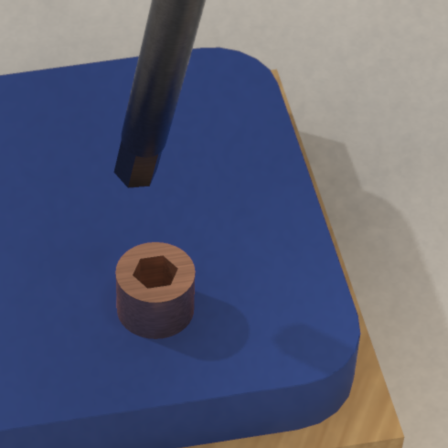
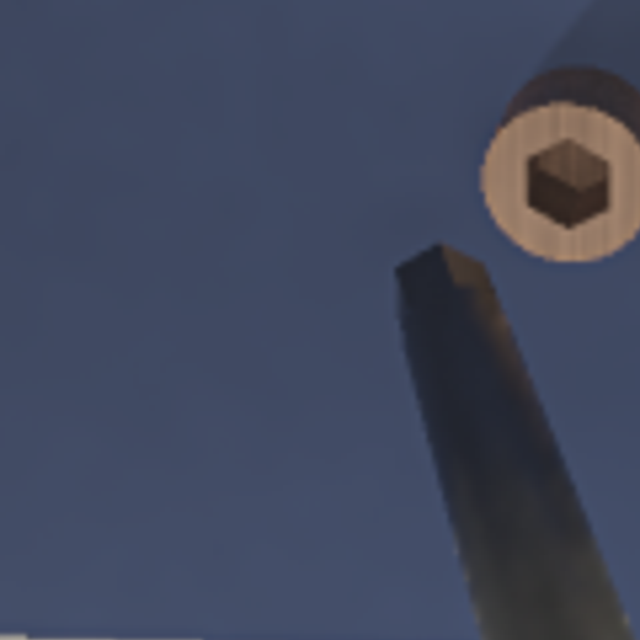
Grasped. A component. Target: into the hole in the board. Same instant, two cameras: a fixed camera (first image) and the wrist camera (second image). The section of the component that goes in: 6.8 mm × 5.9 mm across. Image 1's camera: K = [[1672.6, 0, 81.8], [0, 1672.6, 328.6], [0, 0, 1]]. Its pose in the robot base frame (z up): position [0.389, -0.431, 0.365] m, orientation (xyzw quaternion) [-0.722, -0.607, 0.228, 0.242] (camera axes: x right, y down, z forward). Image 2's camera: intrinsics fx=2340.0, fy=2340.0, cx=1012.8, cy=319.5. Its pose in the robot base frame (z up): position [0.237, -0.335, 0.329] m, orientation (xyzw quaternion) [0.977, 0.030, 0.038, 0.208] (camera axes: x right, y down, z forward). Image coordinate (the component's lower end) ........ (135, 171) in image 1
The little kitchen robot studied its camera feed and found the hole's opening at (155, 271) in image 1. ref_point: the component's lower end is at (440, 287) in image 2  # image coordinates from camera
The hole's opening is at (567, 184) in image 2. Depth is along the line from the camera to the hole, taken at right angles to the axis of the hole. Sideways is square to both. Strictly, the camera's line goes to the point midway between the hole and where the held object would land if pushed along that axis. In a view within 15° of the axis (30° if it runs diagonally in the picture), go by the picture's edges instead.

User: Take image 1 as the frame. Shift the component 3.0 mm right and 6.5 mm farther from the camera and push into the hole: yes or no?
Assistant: No. That move goes the wrong way. Swing the component's back end 8° left and 14° farther from the camera, pivoting on its leading end. Shift the component 3.0 mm right and 6.5 mm closer to the camera. Then push it straight in.
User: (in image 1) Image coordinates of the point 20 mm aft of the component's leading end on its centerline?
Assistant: (153, 100)
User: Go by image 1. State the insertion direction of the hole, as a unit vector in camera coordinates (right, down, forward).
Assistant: [0.04, 0.63, 0.78]
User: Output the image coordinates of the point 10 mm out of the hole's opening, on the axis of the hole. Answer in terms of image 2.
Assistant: (552, 234)
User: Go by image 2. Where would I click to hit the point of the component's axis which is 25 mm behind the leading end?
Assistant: (483, 416)
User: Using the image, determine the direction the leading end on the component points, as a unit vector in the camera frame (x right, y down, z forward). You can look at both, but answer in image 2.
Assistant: [-0.32, -0.32, 0.89]
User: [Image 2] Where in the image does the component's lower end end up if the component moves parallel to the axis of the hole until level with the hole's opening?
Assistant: (475, 202)
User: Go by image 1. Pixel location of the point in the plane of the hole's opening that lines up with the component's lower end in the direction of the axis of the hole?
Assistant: (136, 241)
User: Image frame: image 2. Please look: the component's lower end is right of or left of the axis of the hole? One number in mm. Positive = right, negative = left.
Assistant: -5.9
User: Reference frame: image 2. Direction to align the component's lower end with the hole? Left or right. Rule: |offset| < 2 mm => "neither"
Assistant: Right
